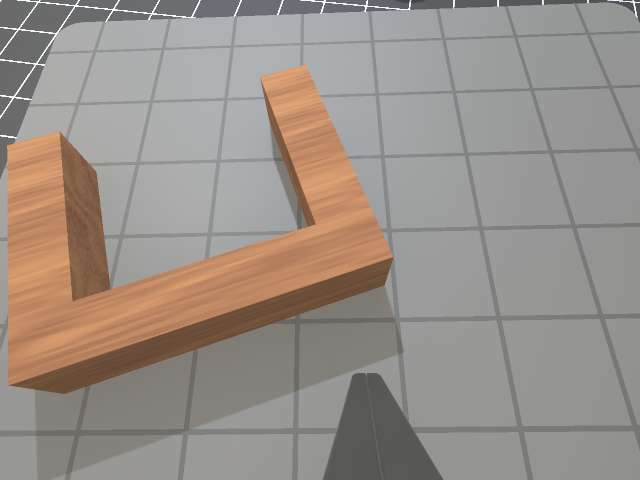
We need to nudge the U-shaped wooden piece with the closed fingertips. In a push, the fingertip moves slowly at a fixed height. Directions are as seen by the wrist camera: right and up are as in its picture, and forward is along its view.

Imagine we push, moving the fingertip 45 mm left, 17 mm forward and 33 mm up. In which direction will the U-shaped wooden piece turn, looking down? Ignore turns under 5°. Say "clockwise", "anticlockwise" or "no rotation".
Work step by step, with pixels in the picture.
The push goes from [366, 379] to [238, 274].
In the picture, it goes mostly left.
The center of mass is at [201, 239]. Projected to the push's height, it's at [204, 243].
The push's line passes through the center of mass.
Pushing left, through the center of mass, slides it with almost no turn.
Answer: no rotation
